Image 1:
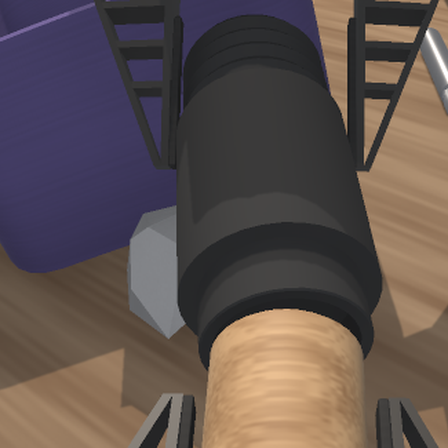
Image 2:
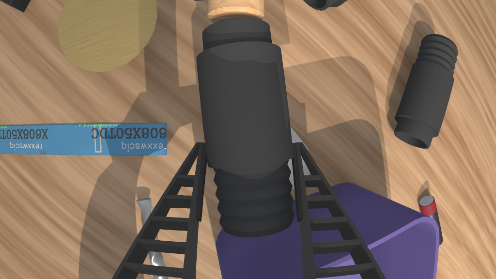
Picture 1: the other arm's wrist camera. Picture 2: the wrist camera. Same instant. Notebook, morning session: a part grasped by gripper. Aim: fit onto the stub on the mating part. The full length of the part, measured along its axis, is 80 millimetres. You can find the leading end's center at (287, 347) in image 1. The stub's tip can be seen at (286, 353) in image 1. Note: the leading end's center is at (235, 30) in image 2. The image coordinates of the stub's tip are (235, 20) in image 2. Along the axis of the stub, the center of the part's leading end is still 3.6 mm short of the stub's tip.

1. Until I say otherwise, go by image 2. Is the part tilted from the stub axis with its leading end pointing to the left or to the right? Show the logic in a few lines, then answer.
Leading end at (235, 30)
50 mm back along its center line: (249, 151)
If it were straight, that would be at (235, 151)
The difference has a component of 13.7 px to the right
At about 2.48 px/mm, that's 13.7 / 2.48 = 5.5 mm
Its rear end leans asin(5.5 / 50) = 6° that way, so its leading end points to the left
Answer: left

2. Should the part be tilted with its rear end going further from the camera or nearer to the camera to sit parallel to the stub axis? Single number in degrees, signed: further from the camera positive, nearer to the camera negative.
+3

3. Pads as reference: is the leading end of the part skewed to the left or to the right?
left

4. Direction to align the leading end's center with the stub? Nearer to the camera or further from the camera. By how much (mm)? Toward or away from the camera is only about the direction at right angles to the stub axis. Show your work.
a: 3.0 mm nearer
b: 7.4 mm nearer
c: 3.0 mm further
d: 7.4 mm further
Image 2: leading end at (235, 30), stub at (235, 20)
Image 1: leading end at (287, 347), stub at (286, 353)
Let g be the gap along the axis, d the offset away from image 2's camera, and s the offset to the right in image 2
s ≈ 0.1 mm
In image 2 it looks 4.4 mm out along the axis: 0.94 g + 0.33 d = 4.4
In image 1 it looks 0.9 mm out along the axis: 0.78 g - 0.63 d - 0.03 s = 0.9
Solving: g = 3.6 mm, d = 3.0 mm
Answer: a

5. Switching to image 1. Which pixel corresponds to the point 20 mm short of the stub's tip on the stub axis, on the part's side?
(288, 261)

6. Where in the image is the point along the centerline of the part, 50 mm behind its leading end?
(262, 149)

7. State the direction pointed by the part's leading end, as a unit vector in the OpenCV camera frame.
[0.09, 0.83, -0.55]

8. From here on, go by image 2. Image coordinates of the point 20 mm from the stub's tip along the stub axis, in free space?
(235, 67)

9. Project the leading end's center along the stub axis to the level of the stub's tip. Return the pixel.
(236, 22)

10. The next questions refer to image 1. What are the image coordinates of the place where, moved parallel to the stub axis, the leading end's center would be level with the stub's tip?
(286, 365)
